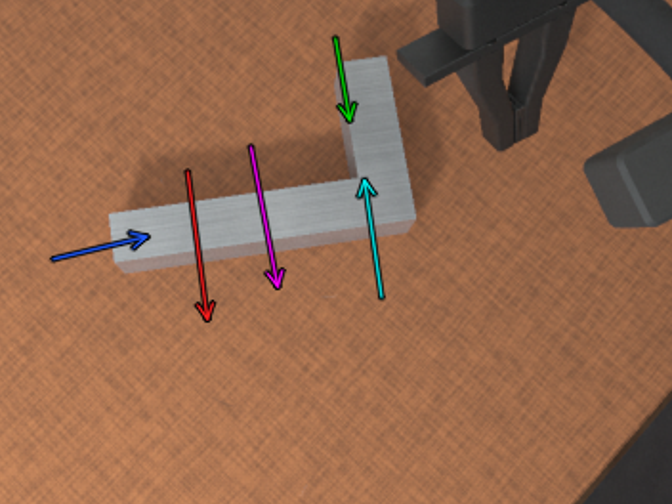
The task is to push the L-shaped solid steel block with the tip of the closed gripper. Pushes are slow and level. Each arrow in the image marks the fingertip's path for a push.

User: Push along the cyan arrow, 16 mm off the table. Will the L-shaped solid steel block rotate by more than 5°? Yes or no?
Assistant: Yes
